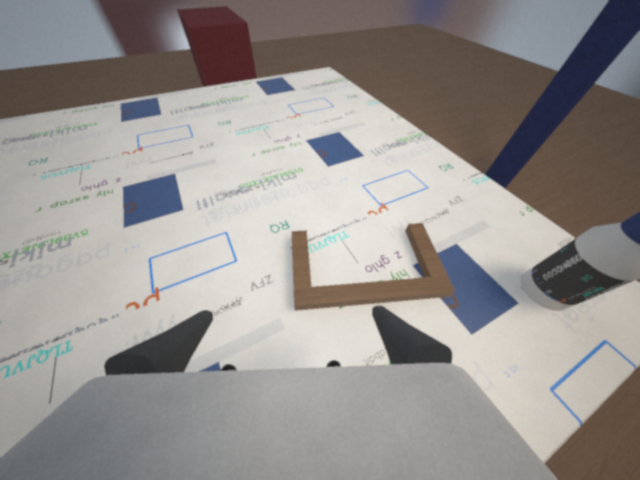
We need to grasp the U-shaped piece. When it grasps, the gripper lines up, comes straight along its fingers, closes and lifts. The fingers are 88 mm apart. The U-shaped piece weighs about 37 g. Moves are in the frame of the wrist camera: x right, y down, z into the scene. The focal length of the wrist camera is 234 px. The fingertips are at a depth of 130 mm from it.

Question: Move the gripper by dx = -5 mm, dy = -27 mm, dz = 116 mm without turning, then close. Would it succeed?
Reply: Yes

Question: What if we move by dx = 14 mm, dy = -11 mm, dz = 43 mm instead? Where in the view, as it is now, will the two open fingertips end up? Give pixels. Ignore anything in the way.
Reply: (258, 281) and (377, 278)

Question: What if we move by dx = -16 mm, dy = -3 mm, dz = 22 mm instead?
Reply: (203, 300) and (340, 297)

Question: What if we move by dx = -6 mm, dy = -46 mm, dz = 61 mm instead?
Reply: (239, 234) and (348, 233)

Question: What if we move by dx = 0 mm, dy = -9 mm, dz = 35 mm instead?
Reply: (235, 286) and (361, 283)
